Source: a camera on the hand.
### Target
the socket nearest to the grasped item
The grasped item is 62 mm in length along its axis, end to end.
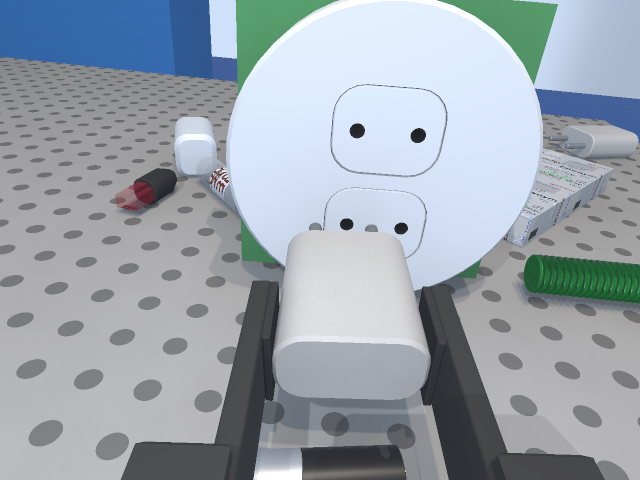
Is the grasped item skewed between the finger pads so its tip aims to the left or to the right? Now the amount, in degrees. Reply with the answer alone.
0°
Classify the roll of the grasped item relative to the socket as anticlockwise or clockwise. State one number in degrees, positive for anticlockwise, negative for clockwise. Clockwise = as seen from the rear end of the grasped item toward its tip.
2
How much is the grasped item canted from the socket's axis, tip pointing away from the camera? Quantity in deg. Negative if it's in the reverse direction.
-2
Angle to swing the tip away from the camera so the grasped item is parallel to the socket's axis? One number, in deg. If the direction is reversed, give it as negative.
2
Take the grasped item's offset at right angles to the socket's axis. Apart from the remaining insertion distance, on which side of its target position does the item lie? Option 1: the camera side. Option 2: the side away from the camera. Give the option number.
1
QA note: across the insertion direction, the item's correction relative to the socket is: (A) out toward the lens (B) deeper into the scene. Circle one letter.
B
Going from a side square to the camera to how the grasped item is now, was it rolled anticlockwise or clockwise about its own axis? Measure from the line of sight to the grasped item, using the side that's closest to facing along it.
clockwise
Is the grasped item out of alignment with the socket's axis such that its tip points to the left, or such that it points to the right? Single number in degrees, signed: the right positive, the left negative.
-1
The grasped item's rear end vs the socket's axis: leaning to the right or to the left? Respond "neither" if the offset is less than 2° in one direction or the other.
neither
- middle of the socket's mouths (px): (373, 226)
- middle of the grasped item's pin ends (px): (343, 228)
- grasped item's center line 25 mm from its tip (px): (345, 272)
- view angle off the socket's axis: 29°
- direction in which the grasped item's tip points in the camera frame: [0.02, -0.54, 0.84]
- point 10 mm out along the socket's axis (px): (376, 241)
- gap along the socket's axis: 3.4 mm
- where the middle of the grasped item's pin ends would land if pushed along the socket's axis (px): (343, 223)
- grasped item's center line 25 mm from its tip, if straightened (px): (344, 269)
